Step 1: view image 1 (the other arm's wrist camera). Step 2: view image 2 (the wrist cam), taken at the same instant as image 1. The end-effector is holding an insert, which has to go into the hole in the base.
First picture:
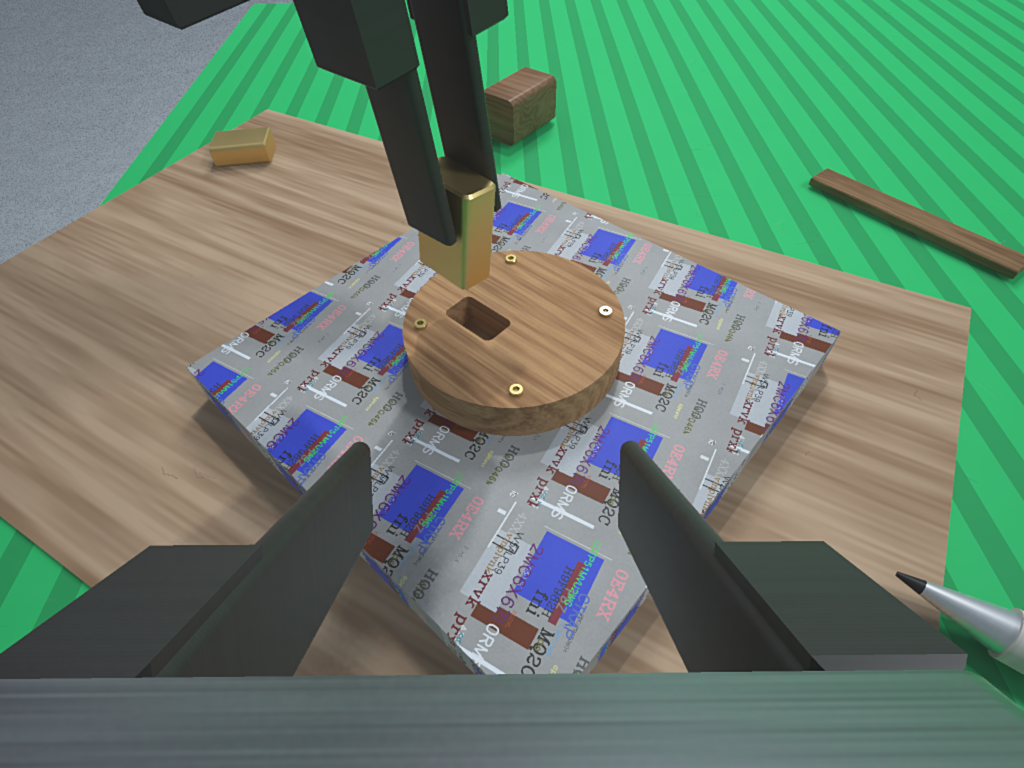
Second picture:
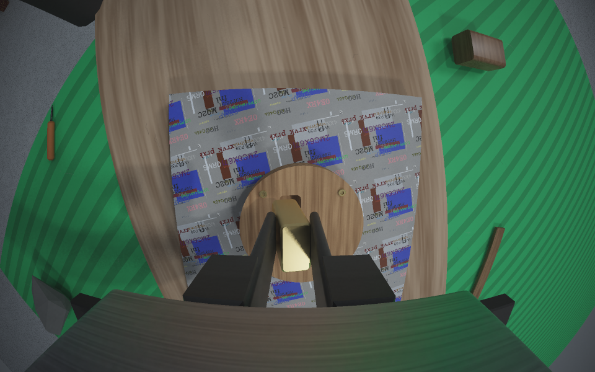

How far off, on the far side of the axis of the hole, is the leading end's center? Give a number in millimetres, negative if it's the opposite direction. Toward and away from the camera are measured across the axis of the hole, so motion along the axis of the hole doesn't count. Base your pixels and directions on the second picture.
-5.5
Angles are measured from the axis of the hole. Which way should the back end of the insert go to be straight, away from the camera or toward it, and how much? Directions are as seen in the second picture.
Toward the camera, 4.0 degrees.
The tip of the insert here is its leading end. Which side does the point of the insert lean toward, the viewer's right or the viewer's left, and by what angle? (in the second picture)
The viewer's left, 5.9°
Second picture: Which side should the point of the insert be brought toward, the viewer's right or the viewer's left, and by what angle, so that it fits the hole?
The viewer's right, 5.9°
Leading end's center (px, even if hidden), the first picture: (454, 268)
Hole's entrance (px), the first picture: (477, 317)
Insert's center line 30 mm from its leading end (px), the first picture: (455, 199)
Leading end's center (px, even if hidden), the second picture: (284, 219)
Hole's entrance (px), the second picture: (290, 213)
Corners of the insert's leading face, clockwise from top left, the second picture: (273, 201), (295, 199), (295, 236), (274, 238)
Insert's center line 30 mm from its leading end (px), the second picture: (293, 241)
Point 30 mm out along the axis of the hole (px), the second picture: (293, 228)
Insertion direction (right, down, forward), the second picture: [-0.09, -0.20, 0.98]
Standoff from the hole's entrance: 27.3 mm
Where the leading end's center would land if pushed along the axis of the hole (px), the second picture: (283, 207)
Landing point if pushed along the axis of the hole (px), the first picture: (461, 319)
